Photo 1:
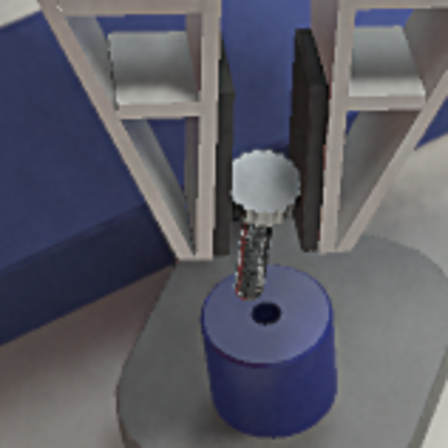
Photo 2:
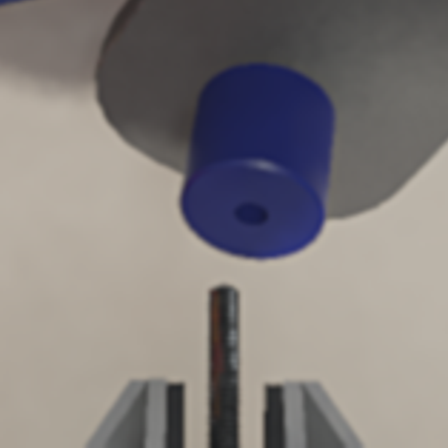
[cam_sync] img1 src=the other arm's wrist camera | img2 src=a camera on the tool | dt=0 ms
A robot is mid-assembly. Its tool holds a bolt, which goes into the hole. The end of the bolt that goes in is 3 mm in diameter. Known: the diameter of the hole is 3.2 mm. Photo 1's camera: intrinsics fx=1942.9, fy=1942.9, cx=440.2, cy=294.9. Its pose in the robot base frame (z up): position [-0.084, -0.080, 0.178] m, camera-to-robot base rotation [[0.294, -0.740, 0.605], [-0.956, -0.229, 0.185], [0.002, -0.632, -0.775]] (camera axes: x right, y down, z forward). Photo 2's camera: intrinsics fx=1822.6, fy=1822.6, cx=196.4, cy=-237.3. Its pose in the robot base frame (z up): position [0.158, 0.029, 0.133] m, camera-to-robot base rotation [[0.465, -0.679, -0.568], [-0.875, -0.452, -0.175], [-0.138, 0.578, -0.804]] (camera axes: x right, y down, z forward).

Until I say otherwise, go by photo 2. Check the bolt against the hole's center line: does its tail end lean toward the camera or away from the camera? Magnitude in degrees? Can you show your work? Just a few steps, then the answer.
If it were straight, the bolt would be seen about 52° from end-on
It's seen about 61° from end-on
Its tail end leans 61 - 52 = 9° away from the camera, so its tip points toward the camera
Final answer: Away, 9 degrees

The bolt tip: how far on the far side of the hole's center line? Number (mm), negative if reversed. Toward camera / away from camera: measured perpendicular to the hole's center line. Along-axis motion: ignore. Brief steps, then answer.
Photo 2: tip at [223, 291], hole at [251, 214]
Photo 1: tip at [248, 289], hole at [266, 313]
Let g be the gap along the axis, d the offset away from photo 2's camera, and s the offset to the right in photo 2
s ≈ -1.4 mm
In photo 2 it looks 7.2 mm out along the axis: 0.76 g + 0.65 d = 7.2
In photo 1 it looks 2.6 mm out along the axis: 0.63 g - 0.78 d - 0.03 s = 2.6
Solving: g = 7.3 mm, d = 2.6 mm
Final answer: 2.6

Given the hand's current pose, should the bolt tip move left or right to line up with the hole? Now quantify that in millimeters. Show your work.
Tip at [223, 291], hole at [251, 214]
Gap along the axis ≈ 7.3 mm
Pushed straight in, it lands at [233, 229]
Its miss has a component of 15.2 px left
Scale that way ≈ 10.57 px/mm
Offset = 15.2 / 10.57 = 1.4 mm
Final answer: Right, 1.4 mm
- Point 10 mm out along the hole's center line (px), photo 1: [259, 251]
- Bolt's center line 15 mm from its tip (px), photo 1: [260, 207]
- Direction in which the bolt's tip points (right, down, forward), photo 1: [-0.16, 0.52, 0.84]
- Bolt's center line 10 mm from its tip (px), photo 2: [223, 395]
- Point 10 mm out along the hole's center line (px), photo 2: [238, 300]
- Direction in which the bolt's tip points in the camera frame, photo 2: [0.01, -0.71, 0.71]
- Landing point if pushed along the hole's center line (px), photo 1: [253, 333]

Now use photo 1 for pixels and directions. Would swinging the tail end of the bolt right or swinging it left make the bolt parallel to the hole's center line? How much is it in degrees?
Left, 8 degrees
